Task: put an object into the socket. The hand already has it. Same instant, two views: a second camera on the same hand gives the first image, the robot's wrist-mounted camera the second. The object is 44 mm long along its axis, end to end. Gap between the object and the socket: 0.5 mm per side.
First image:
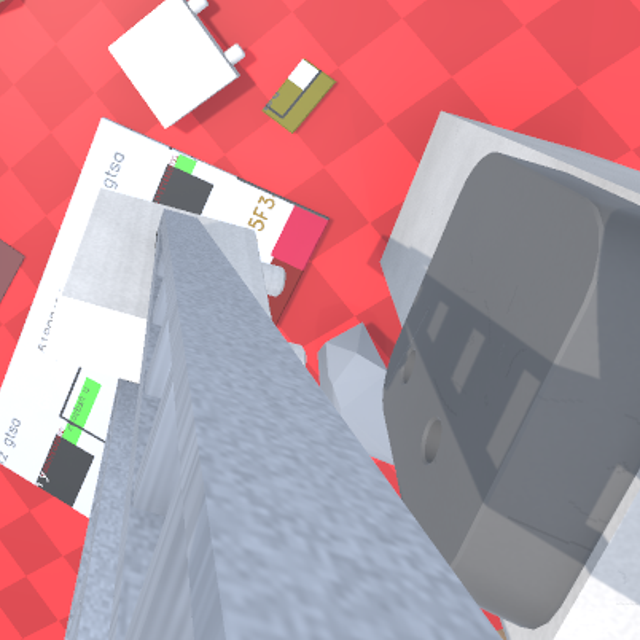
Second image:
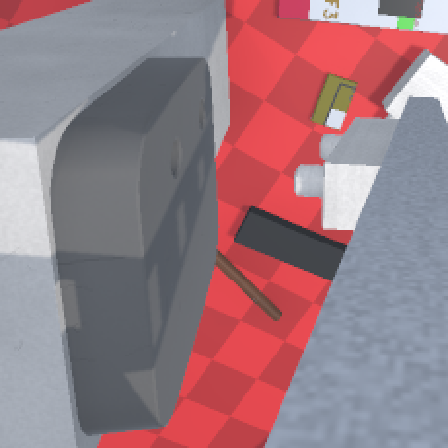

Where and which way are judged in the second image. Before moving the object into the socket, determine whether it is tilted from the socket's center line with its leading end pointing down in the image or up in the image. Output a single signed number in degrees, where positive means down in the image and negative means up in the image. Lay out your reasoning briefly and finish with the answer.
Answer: Leading end at [311, 161]
10 mm back along its center line: [352, 163]
If it were straight, that would be at [353, 159]
The difference has a component of 3.7 px down in the image
At about 4.29 px/mm, that's 3.7 / 4.29 = 0.9 mm
Its back end leans asin(0.9 / 10) = 5° that way, so its leading end points up in the image
Answer: -5

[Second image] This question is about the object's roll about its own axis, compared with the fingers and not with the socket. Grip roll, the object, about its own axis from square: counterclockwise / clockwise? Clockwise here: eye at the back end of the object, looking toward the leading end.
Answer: Clockwise

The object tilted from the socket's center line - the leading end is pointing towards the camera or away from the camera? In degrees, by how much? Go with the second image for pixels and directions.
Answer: 12° away

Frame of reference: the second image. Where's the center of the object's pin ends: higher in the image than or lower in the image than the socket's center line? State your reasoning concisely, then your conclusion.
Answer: Leading end at [311, 161], socket at [190, 133]
Gap along the axis ≈ 27.5 mm
Pushed straight in, it lands at [190, 166]
Its miss has a component of 32.7 px down in the image
Scale that way ≈ 4.42 px/mm
Offset = 32.7 / 4.42 = 7.4 mm
Answer: Lower

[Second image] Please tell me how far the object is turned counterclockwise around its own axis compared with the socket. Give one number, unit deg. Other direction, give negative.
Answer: -9

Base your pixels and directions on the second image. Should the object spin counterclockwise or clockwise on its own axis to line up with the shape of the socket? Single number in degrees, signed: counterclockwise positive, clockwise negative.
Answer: 9

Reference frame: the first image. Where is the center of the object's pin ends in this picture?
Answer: [289, 319]

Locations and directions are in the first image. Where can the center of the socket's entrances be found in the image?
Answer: [418, 398]

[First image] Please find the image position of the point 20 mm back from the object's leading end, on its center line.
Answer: [192, 292]

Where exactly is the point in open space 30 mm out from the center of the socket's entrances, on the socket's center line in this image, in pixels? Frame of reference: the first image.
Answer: [267, 338]

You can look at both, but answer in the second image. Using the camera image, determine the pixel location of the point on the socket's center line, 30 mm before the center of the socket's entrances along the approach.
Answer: [321, 129]

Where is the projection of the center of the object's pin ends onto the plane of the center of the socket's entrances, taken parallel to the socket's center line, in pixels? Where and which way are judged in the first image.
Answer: [434, 375]
